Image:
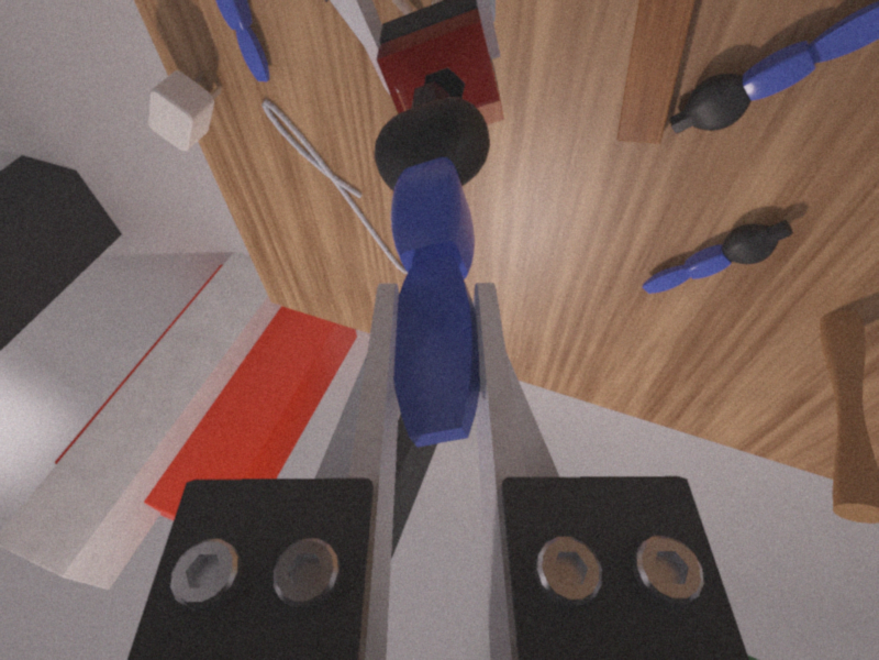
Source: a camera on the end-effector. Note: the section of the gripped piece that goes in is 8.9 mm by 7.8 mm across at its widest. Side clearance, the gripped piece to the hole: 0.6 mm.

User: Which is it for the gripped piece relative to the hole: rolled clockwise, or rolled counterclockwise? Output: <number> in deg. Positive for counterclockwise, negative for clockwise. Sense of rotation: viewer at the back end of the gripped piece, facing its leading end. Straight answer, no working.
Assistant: 0
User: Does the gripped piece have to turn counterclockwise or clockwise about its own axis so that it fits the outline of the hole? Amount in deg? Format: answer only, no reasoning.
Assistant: 0°
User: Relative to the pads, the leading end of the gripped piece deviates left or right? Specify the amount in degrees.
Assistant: Left, 1°
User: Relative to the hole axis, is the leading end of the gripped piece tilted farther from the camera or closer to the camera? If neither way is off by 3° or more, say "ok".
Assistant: ok
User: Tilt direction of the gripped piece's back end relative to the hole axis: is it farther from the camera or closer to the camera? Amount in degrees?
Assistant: Farther, 1°
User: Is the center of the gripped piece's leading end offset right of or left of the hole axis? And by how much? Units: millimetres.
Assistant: Left, 2.9 mm
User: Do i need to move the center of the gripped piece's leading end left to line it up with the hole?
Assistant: No
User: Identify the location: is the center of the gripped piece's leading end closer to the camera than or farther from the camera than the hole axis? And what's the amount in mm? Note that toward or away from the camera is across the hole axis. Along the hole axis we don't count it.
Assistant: Closer, 2.0 mm
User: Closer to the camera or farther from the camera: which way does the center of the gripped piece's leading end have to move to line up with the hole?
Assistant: Farther
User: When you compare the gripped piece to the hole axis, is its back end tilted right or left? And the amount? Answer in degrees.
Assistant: Right, 1°
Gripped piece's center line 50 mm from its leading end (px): (434, 258)
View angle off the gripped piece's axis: 26°
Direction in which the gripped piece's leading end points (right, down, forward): [-0.02, -0.78, 0.63]
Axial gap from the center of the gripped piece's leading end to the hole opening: 9.0 mm
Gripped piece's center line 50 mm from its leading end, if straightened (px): (429, 252)
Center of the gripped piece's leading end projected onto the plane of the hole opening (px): (430, 82)
